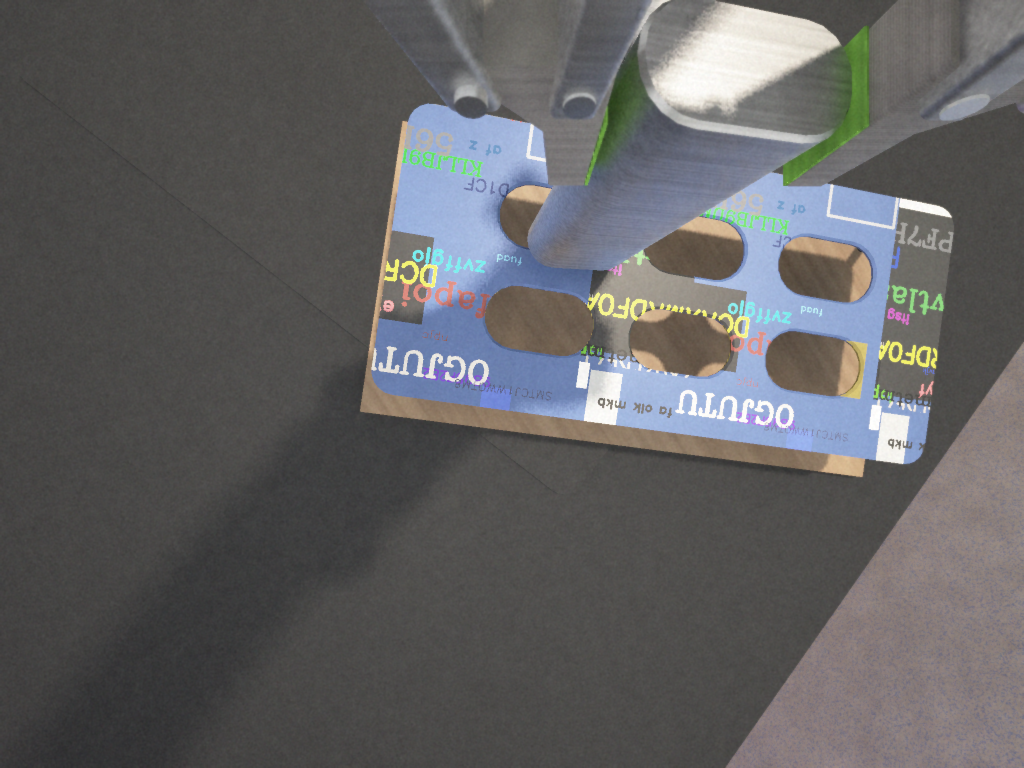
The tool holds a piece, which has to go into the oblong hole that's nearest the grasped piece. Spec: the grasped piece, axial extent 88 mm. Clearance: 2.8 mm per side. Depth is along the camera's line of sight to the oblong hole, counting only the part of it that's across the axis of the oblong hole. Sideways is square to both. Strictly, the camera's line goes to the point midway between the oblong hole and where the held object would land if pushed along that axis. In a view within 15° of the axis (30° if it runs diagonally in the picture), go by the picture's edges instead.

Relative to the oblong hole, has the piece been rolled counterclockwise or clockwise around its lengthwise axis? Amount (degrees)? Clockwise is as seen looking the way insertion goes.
counterclockwise, 7.8°

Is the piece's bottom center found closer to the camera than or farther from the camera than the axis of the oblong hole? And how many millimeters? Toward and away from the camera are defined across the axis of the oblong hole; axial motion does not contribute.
closer, 7.4 mm

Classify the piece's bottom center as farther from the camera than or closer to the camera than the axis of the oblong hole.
closer

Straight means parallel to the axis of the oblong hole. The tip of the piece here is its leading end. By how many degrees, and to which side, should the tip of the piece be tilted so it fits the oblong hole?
5.2° to the right

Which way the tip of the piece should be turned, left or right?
It should be turned to the right.

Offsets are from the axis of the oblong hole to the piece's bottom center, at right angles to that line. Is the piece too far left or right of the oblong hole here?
right

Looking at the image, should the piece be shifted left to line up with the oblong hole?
Yes

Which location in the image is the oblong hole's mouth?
(554, 219)

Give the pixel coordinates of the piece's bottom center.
(577, 243)

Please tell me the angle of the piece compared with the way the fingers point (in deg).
10.9°

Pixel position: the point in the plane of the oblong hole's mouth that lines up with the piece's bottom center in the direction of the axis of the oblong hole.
(572, 250)

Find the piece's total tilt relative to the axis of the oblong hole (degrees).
5.5°
